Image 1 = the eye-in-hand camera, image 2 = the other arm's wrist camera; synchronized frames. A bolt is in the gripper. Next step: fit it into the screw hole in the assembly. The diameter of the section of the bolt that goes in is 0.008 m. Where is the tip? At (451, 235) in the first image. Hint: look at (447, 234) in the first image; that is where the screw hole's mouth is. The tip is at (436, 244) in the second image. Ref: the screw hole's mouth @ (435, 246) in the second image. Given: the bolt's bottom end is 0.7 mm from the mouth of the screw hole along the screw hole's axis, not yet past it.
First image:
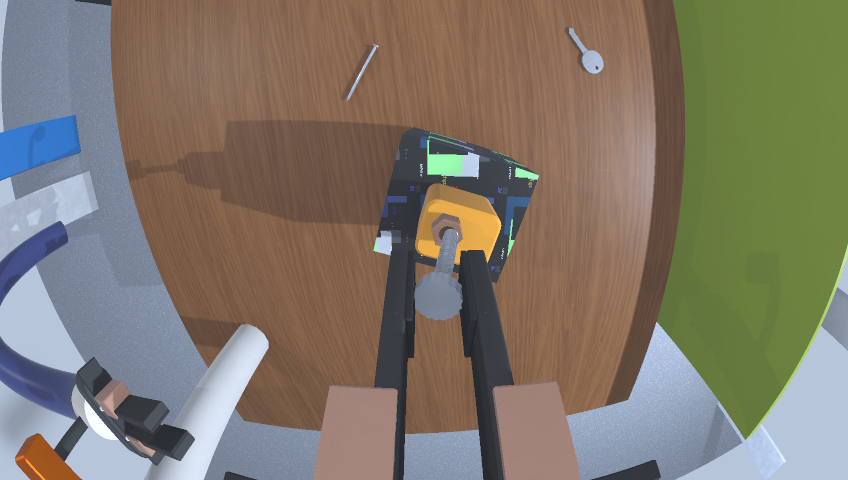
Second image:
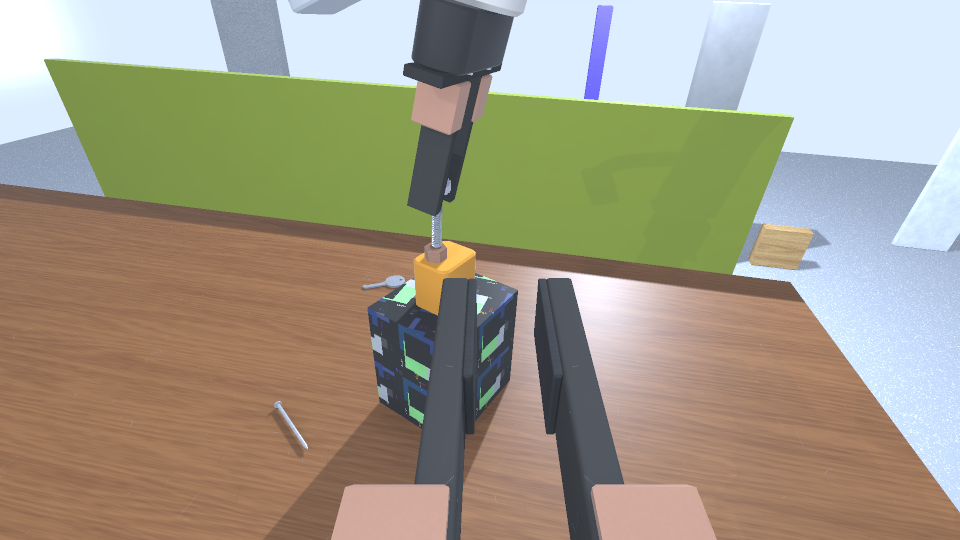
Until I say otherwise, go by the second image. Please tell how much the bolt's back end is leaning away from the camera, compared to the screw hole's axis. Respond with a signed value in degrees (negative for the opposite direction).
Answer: -9
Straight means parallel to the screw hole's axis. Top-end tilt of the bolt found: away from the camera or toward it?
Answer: The top end is tilted 9° toward the camera.
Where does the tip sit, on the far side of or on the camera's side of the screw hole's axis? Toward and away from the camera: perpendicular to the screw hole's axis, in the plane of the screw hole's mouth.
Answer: far side
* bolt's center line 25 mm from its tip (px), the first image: (446, 259)
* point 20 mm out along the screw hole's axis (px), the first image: (448, 250)
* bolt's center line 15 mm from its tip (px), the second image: (436, 229)
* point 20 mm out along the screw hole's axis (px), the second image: (434, 223)
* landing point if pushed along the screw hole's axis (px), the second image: (436, 245)
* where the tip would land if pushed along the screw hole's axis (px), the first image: (451, 234)
